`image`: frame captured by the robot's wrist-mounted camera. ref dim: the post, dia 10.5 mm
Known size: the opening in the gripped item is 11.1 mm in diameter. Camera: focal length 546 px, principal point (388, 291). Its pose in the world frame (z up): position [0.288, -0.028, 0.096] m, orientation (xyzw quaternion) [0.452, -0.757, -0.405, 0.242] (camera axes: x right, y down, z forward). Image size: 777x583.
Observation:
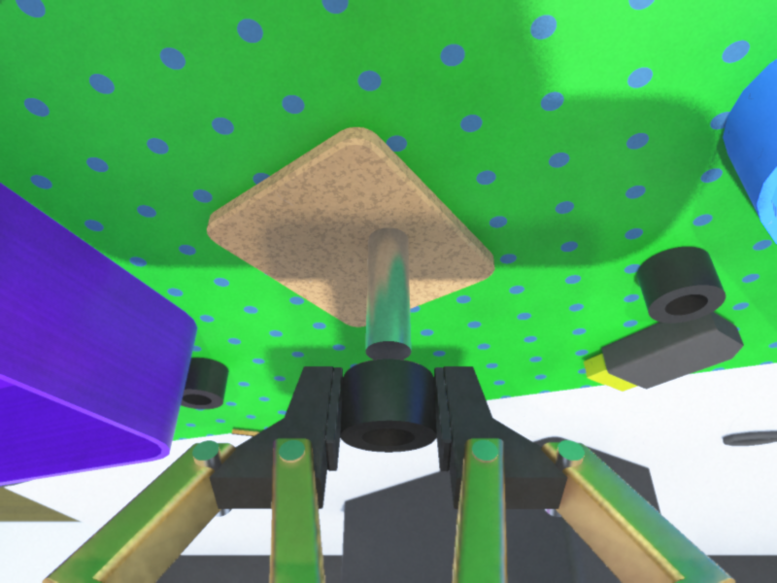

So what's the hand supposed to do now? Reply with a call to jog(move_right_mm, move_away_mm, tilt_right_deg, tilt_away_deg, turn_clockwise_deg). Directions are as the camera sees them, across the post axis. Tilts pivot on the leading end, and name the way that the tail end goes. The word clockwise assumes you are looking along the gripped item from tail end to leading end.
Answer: jog(0.0, 0.1, 0, 0, 0)
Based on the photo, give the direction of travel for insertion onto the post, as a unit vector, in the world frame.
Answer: [0.00, 0.00, -1.00]
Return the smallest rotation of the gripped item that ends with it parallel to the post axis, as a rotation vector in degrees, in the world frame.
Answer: [0, 0, 0]
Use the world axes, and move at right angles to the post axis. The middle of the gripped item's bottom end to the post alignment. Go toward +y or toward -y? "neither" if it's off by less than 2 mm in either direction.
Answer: neither
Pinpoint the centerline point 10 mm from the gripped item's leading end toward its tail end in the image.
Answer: (388, 421)
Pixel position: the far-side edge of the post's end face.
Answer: (388, 362)
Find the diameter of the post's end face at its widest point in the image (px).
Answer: 46
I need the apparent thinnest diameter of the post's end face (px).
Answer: 21
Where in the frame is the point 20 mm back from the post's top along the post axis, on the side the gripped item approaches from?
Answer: (388, 438)
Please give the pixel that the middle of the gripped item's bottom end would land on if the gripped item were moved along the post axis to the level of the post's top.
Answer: (388, 351)
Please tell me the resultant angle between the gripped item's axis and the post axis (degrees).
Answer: 0
